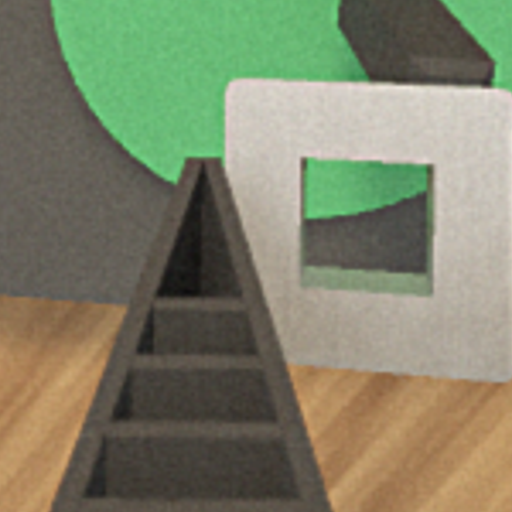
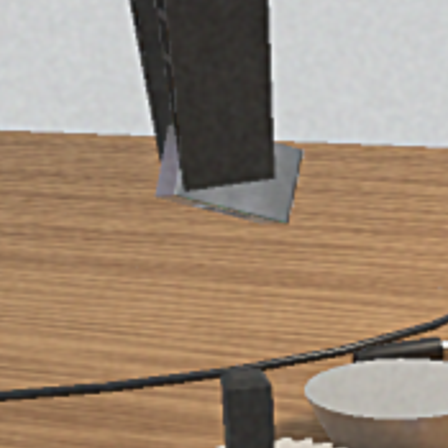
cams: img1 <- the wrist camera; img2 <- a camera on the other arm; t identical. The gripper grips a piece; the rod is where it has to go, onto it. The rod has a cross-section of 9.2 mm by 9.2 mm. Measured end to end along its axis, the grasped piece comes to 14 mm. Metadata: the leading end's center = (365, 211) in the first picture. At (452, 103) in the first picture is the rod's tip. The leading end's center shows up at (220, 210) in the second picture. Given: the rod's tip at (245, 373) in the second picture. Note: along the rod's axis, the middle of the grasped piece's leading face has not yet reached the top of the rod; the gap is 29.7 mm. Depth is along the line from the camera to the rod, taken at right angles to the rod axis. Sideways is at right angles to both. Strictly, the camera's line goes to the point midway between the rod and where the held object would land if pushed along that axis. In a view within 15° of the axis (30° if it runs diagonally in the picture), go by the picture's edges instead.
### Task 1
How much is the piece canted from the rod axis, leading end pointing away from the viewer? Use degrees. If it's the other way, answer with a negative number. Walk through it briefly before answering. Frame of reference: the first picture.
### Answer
If it were straight, the piece would be seen about 25° from end-on
It's seen about 5° from end-on
Its tail end leans 25 - 5 = 20° toward the viewer, so its leading end points away from the viewer
Answer: 20
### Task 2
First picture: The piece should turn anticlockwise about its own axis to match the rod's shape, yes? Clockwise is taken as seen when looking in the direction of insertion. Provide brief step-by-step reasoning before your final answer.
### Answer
Across its leading end, its midline runs from (237, 203) to (500, 219)
Matched to the rod, that would run from (237, 195) to (500, 227)
So it's rolled about 3° anticlockwise
Answer: no
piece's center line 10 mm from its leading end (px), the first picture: (366, 221)
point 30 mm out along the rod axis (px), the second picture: (237, 222)
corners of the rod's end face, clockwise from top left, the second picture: (228, 370), (258, 368), (262, 377), (233, 379)
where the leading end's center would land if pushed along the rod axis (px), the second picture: (229, 354)
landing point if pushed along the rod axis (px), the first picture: (316, 104)
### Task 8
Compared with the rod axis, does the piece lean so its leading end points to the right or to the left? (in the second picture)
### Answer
left
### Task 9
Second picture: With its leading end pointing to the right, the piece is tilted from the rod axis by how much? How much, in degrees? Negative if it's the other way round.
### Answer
-15
